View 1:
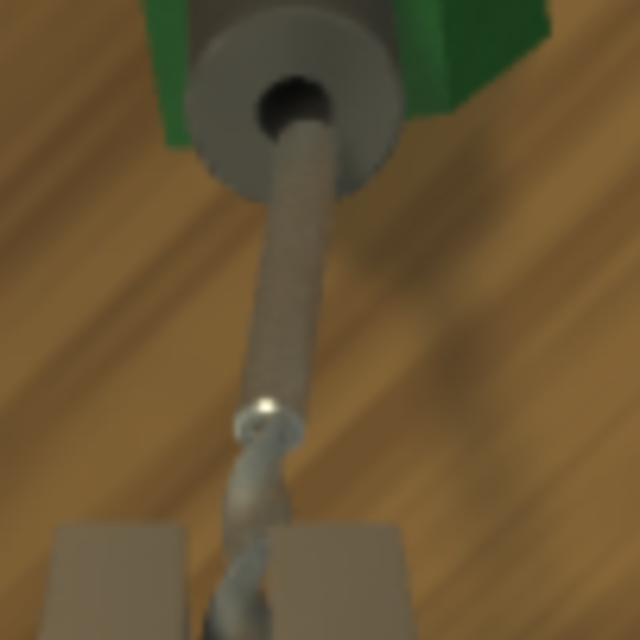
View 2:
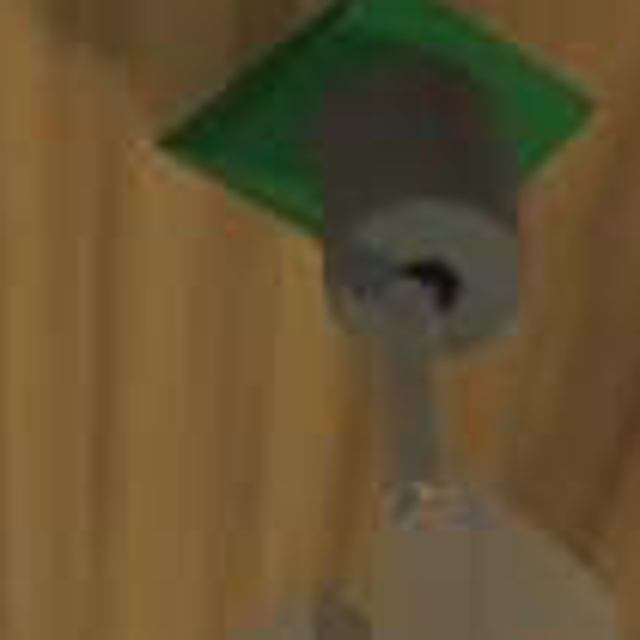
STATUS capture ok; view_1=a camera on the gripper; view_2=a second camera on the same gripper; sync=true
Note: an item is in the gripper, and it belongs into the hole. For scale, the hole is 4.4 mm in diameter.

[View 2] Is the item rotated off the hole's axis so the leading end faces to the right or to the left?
Right
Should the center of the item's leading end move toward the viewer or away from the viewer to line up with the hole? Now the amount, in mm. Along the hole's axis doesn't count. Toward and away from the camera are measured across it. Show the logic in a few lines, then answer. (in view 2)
View 2: leading end at (406, 302), hole at (426, 287)
View 1: leading end at (310, 142), hole at (295, 112)
Let g be the gap along the axis, d the offset away from view 2's camera, and s the offset to the right in view 2
s ≈ -1.3 mm
In view 2 it looks 0.7 mm out along the axis: 0.62 g + 0.79 d = 0.7
In view 1 it looks 1.7 mm out along the axis: 0.42 g - 0.68 d - 0.6 s = 1.7
Solving: g = 1.6 mm, d = -0.4 mm
Final answer: Away, 0.4 mm
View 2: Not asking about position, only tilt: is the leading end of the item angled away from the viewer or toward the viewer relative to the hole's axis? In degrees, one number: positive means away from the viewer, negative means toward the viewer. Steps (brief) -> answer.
Leading end at (406, 302)
20 mm back along its center line: (413, 467)
If it were straight, that would be at (431, 525)
The difference has a component of 54.3 px toward the viewer
At about 13.34 px/mm, that's 54.3 / 13.34 = 4.1 mm
Its tail end leans asin(4.1 / 20) = 12° that way, so its leading end points away from the viewer
Final answer: 12
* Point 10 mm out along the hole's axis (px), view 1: (298, 190)
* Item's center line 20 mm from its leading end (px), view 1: (277, 369)
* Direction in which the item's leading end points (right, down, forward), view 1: [0.10, -0.70, 0.71]
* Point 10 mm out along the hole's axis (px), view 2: (439, 392)
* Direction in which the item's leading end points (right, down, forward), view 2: [-0.02, -0.55, 0.83]
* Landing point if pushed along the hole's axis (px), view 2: (404, 285)
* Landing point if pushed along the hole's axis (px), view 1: (309, 130)
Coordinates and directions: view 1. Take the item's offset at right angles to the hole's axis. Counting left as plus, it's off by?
-0.8 mm
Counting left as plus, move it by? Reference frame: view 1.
0.8 mm
